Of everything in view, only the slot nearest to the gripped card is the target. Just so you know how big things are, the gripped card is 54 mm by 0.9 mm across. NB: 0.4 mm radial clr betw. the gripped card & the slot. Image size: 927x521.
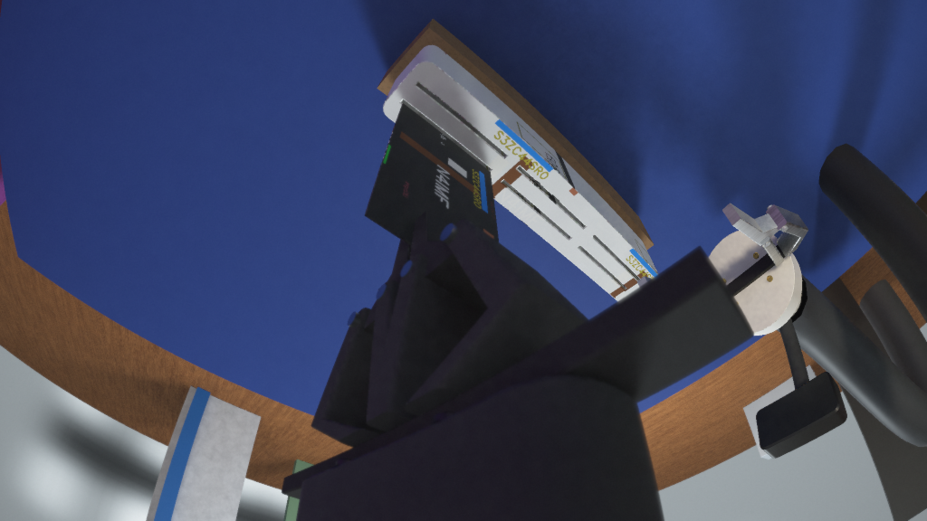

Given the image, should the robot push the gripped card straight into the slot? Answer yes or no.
Yes. It's lined up and straight, so guide it straight in.
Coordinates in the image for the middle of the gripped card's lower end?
(448, 138)
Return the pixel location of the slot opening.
(447, 136)
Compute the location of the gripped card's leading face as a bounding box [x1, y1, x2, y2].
[404, 104, 488, 171]
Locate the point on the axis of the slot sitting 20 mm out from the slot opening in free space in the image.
(446, 156)
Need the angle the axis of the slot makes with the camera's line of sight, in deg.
25 degrees
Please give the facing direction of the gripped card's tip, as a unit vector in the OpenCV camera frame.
[0.00, -0.66, 0.75]
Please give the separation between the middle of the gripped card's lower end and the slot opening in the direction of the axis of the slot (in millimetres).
2 mm
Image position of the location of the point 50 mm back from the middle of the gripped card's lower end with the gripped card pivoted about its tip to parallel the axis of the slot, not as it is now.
(445, 197)
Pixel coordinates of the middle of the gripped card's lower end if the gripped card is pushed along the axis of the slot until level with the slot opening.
(448, 137)
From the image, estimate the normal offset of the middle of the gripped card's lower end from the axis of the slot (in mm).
0 mm
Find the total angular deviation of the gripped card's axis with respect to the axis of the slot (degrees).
0 degrees
